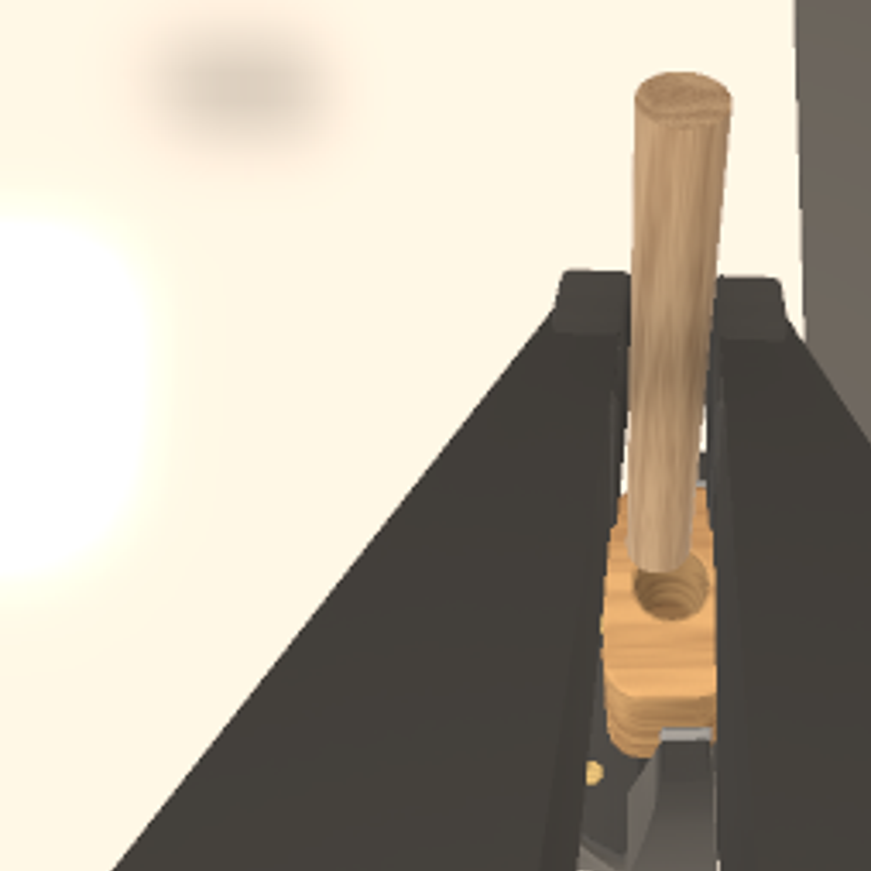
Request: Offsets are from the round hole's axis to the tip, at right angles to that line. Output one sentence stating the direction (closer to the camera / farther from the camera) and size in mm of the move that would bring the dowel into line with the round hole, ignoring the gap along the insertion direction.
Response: Move it 3 mm farther from the camera.
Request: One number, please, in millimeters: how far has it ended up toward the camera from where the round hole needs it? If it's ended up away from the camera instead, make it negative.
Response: +3 mm
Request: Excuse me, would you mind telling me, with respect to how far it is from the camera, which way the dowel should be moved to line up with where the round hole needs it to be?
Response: Farther from the camera
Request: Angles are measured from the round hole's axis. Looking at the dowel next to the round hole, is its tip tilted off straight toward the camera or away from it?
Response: Its tip is tilted off toward the camera.
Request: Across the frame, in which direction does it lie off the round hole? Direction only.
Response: left
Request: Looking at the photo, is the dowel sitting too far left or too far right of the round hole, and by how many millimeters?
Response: Too far left, 3 mm
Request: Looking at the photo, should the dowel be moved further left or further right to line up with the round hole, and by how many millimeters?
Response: Further right, 3 mm
